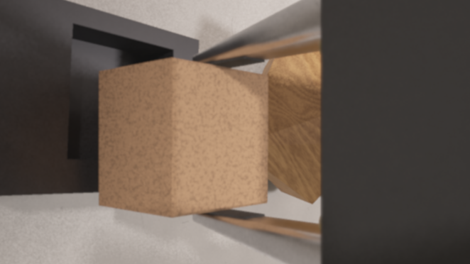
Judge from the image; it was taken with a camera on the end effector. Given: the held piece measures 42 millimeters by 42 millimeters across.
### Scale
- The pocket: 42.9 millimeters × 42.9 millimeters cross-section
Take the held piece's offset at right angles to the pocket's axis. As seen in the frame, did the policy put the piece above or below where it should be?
Below
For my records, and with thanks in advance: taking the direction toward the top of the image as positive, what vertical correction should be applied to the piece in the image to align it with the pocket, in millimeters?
+14.3 mm
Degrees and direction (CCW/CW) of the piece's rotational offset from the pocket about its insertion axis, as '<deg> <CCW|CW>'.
3 CCW
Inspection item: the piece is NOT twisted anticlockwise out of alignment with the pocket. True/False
False
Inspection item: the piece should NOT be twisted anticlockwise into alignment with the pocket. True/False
True
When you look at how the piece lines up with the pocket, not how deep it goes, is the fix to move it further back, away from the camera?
No
